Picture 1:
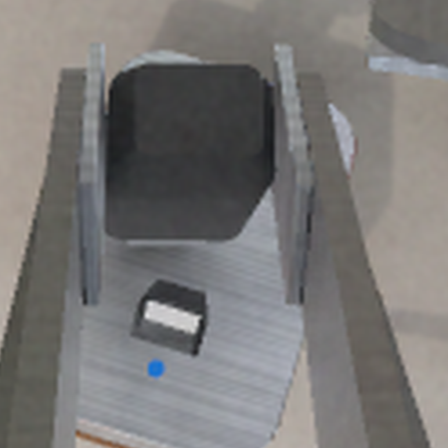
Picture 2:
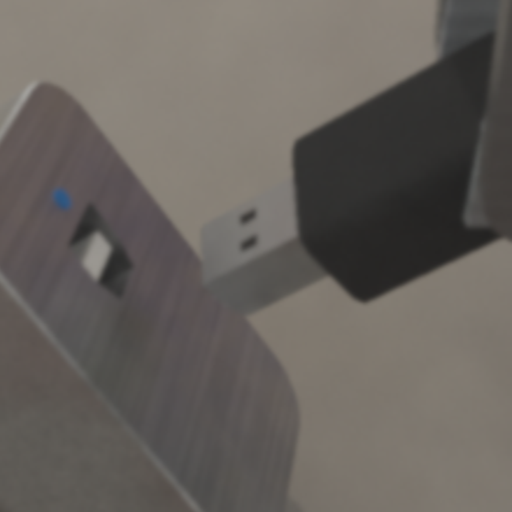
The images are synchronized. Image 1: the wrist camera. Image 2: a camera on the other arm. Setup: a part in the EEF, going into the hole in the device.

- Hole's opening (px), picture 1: (172, 316)
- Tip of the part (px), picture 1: (163, 215)
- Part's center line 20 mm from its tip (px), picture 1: (178, 168)
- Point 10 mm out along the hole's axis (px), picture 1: (180, 302)
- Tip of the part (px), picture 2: (222, 276)
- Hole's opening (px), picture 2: (103, 253)
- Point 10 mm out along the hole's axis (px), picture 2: (187, 206)
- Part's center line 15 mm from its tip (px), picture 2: (353, 209)
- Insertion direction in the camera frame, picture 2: [-0.79, 0.40, 0.47]
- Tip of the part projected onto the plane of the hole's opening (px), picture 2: (173, 301)
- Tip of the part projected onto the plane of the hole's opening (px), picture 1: (158, 227)
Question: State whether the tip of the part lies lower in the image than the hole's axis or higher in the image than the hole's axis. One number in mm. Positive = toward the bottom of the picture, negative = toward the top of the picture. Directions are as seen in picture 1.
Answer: -11
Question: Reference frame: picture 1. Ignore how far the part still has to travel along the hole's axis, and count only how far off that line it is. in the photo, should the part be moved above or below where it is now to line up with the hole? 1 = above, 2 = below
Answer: 2
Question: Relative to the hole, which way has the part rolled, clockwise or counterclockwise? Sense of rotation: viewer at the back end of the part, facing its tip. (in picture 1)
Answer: Counterclockwise
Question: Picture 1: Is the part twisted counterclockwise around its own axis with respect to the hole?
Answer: Yes
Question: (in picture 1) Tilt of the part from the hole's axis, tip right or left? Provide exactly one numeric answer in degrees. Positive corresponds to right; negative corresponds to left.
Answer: 0
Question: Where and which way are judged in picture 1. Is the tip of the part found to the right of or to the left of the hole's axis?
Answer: Left
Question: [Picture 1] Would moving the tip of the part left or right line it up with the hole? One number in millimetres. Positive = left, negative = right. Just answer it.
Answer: -2
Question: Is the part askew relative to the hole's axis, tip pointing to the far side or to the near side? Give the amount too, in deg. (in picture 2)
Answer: 0°
